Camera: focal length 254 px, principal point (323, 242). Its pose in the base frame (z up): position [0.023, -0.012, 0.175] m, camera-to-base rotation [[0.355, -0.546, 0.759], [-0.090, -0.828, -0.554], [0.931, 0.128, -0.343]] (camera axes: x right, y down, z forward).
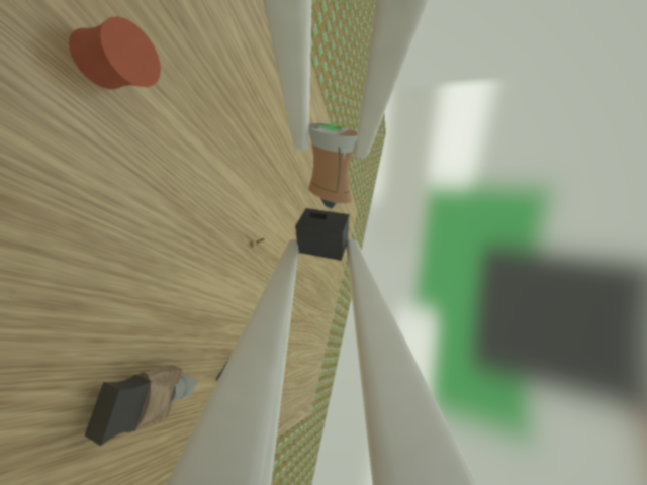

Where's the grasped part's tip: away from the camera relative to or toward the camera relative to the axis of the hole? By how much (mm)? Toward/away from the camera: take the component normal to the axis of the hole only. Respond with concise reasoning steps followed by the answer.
Tip at (328, 206), hole at (317, 215)
Gap along the axis ≈ 9.0 mm
Pushed straight in, it lands at (329, 221)
Its miss has a component of 5.8 px toward the camera
Scale that way ≈ 1.12 px/mm
Offset = 5.8 / 1.12 = 5.2 mm
So: Toward, 5.2 mm

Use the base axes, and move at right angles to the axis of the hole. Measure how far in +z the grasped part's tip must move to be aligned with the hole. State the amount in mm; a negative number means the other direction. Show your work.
Move right ≈ -6.1 mm, along [0.36, -0.07, 0.93]
Move away from the camera ≈ 5.2 mm, along [0.93, 0.13, -0.35]
z: -6.1 × 0.93 + 5.2 × -0.35 = -7.5 mm
So: -7.5

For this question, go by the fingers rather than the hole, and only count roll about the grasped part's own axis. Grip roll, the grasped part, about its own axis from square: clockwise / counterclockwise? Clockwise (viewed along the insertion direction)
Clockwise

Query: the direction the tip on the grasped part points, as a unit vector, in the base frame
[0.06, -0.99, -0.14]

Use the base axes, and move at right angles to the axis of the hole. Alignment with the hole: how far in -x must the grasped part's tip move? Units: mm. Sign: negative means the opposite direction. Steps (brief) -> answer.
Move right ≈ -6.1 mm, along [0.36, -0.07, 0.93]
Move away from the camera ≈ 5.2 mm, along [0.93, 0.13, -0.35]
x: -6.1 × 0.36 + 5.2 × 0.93 = 2.6 mm
So: -2.6

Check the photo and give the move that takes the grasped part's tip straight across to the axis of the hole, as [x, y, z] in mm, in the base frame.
[2.6, 1.1, -7.5]

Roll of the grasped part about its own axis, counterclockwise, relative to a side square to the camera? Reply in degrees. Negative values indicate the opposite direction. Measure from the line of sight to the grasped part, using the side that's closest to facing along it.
-35

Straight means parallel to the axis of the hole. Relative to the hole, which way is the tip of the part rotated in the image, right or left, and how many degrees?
Left, 2 degrees

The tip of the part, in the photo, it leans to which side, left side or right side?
left

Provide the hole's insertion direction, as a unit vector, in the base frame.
[0.09, -0.99, -0.12]

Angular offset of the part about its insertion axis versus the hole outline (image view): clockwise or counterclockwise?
clockwise

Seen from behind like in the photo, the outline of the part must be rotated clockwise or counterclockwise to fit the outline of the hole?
counterclockwise

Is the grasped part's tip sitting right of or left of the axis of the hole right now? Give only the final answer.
Right

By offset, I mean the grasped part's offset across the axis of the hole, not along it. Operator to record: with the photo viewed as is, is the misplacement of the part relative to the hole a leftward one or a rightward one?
Rightward
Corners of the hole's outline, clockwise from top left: (309, 212), (327, 214), (325, 219), (306, 217)
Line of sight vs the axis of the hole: 55 degrees
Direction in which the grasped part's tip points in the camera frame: [-0.02, 0.77, 0.64]
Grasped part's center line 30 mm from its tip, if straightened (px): (328, 145)
